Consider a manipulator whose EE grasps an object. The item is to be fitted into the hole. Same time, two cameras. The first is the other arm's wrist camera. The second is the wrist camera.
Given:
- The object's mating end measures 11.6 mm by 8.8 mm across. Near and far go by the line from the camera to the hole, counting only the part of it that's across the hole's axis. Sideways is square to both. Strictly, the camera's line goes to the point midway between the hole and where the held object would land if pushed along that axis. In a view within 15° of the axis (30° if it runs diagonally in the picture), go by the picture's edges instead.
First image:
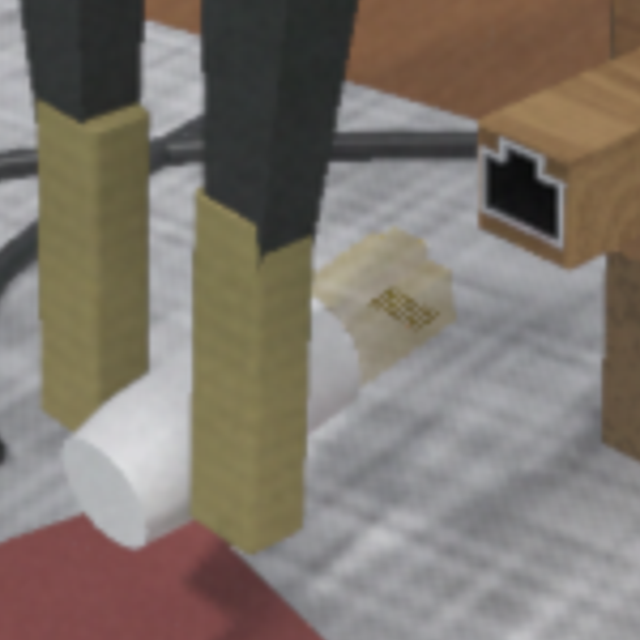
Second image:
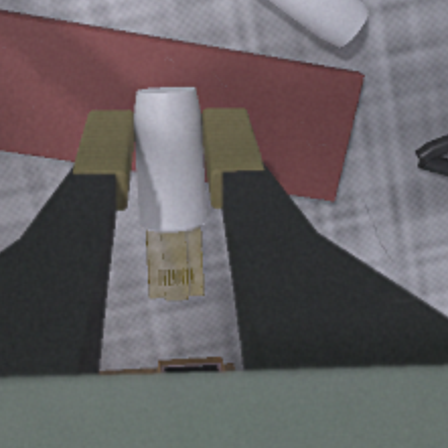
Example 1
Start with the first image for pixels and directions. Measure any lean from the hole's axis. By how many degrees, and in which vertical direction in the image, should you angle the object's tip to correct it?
8° down

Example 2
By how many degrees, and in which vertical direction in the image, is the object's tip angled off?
8° up

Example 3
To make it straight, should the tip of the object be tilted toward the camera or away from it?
The tip should be tilted 4° away from the camera.

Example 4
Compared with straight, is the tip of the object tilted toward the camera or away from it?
The tip is tilted 4° toward the camera.

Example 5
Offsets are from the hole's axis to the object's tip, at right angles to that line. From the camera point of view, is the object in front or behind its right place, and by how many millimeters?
In front, 1.7 mm

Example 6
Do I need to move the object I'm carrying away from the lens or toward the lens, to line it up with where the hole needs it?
I need to move it away from the lens.
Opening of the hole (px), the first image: (521, 196)
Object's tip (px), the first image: (416, 274)
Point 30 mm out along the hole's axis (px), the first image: (324, 291)
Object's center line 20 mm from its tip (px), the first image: (281, 368)
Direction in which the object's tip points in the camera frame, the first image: [0.66, -0.42, 0.62]
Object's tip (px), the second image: (176, 292)
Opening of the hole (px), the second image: (192, 374)
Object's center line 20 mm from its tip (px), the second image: (172, 200)
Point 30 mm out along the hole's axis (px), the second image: (190, 248)
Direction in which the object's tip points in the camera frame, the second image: [0.05, 0.99, 0.09]
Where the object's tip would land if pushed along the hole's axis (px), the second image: (178, 372)
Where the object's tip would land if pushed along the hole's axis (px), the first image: (540, 213)
